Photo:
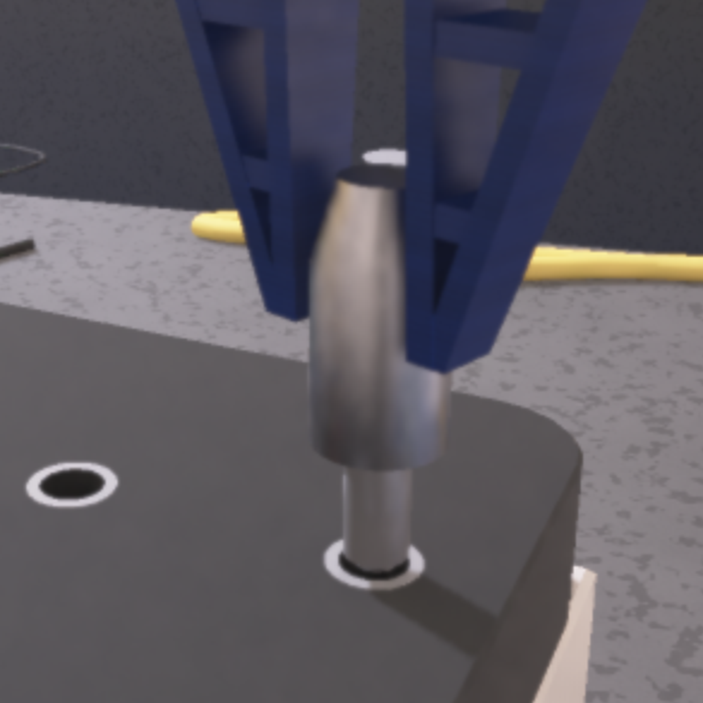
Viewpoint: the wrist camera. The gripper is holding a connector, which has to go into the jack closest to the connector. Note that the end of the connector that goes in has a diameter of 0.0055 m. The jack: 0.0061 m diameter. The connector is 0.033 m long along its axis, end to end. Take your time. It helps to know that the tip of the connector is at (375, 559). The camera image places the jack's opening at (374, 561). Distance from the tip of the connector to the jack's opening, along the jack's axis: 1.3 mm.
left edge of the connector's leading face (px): (352, 558)
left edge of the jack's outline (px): (337, 559)
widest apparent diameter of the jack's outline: 73 px
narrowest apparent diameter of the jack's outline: 39 px
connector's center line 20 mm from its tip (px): (381, 333)
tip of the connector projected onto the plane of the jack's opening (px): (375, 572)
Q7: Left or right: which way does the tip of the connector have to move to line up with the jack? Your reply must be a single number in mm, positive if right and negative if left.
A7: -0.1
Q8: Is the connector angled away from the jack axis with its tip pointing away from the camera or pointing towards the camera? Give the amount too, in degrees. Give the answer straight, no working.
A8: 0.6° towards
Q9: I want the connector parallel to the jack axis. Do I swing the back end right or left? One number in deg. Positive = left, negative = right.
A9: -0.8
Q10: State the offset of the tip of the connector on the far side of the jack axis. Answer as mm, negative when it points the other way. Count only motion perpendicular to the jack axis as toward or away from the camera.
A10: -1.7
